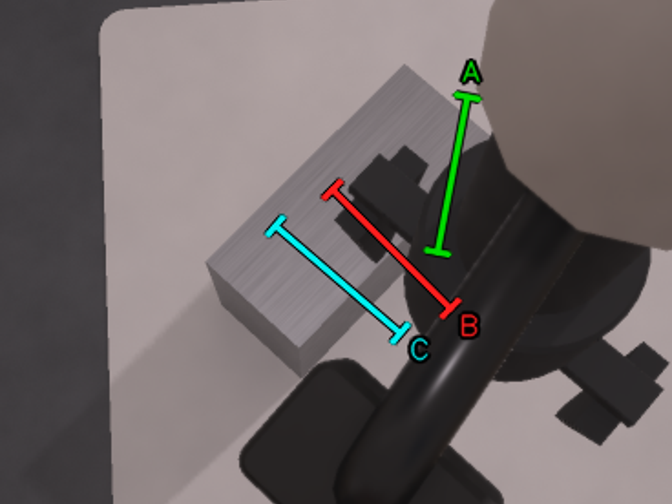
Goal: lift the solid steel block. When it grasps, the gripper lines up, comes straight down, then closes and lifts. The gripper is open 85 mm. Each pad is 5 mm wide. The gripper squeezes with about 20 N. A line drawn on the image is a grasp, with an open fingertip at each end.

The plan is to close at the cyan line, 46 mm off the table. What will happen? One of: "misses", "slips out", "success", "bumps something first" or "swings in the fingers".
bumps something first
